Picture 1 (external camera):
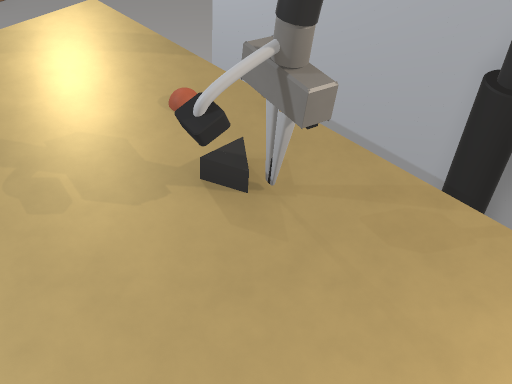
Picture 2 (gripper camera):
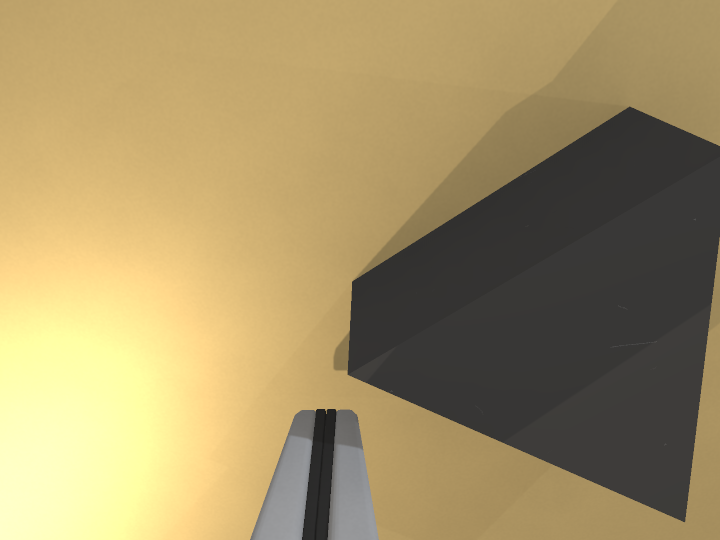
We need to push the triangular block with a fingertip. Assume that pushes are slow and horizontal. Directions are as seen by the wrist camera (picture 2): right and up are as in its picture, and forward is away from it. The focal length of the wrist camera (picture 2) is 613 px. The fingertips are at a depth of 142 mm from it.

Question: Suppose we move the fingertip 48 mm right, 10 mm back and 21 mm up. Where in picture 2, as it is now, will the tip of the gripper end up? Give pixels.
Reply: [546, 329]

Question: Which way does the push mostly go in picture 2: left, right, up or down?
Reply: right

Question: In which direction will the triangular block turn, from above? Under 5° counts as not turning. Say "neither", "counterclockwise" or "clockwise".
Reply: counterclockwise

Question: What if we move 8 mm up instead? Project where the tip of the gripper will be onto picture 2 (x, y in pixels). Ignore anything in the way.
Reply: [328, 381]
